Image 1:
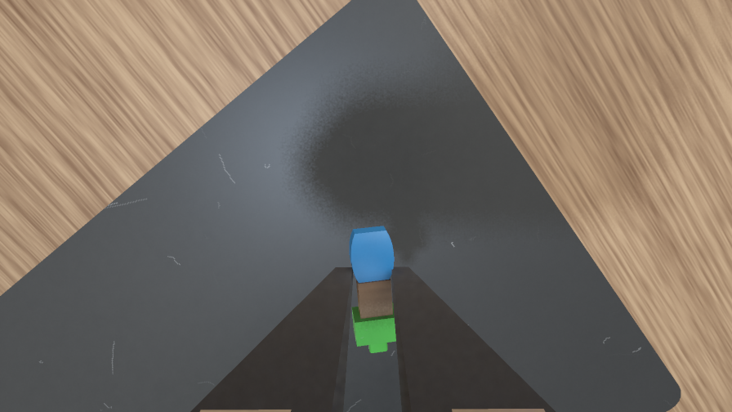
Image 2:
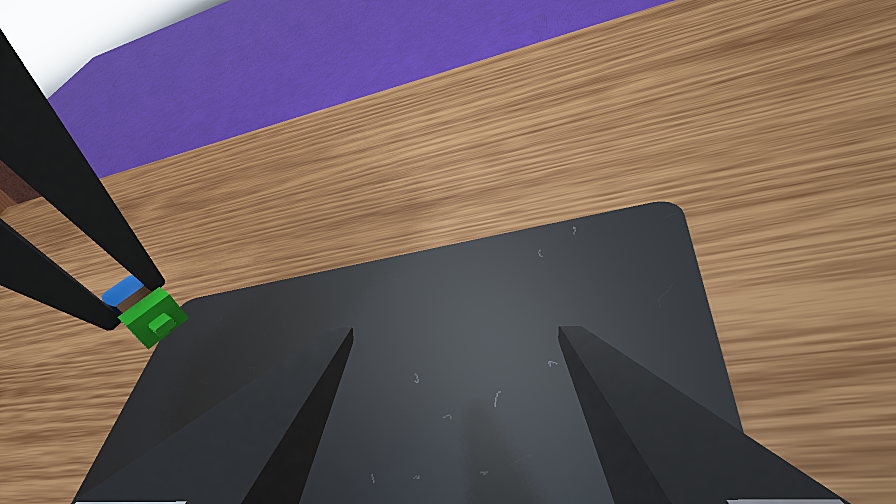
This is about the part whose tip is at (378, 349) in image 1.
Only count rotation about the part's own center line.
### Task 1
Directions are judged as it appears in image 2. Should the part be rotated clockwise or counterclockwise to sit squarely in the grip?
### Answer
Counterclockwise
